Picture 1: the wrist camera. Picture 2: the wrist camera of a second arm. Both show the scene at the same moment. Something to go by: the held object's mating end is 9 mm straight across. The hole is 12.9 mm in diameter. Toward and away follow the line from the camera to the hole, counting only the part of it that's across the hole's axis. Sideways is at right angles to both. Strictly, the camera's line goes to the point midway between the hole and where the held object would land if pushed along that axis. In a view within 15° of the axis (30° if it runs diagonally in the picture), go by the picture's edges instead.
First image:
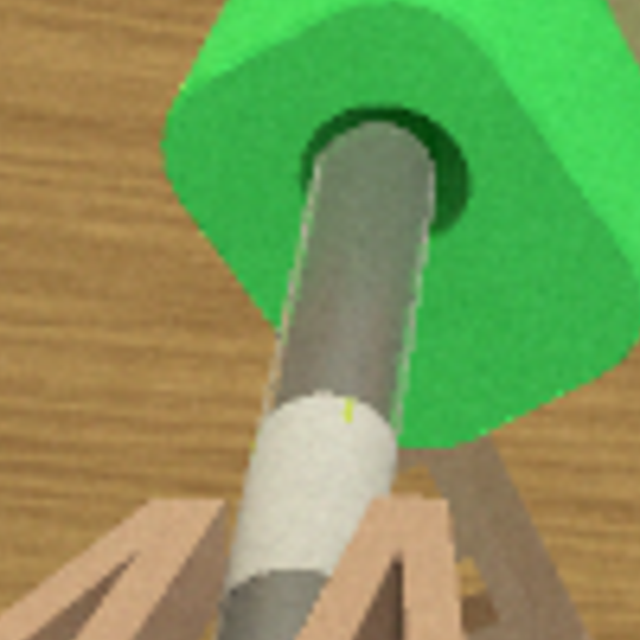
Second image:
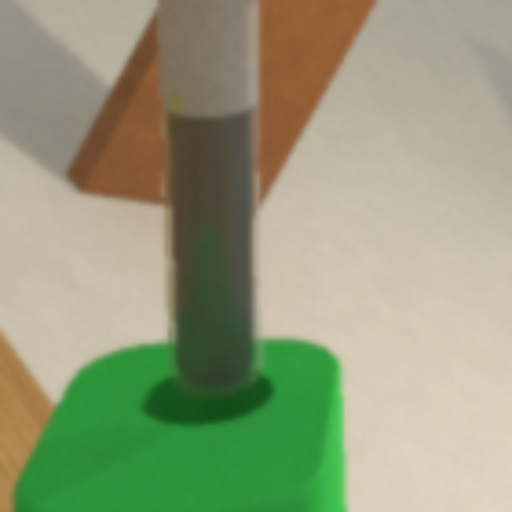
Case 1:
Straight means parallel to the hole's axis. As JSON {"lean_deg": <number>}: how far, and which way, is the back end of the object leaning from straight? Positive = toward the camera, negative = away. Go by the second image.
{"lean_deg": 6}

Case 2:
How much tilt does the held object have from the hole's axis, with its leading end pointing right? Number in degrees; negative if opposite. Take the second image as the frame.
-1

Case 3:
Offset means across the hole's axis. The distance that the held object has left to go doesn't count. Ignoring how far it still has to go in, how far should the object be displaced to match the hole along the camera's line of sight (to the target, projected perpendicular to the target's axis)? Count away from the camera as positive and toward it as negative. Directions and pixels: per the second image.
-1 mm

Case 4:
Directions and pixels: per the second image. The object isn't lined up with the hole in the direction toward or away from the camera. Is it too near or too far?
Too far
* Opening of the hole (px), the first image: [384, 179]
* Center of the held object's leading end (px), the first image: [376, 170]
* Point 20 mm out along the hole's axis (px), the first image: [325, 342]
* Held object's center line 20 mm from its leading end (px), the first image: [343, 350]
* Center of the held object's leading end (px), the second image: [215, 375]
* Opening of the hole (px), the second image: [207, 395]
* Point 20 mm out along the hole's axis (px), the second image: [198, 203]
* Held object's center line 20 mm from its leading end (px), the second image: [211, 192]
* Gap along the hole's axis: 1 mm
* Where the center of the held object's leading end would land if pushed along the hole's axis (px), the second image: [216, 388]
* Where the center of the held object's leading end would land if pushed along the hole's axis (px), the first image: [380, 160]
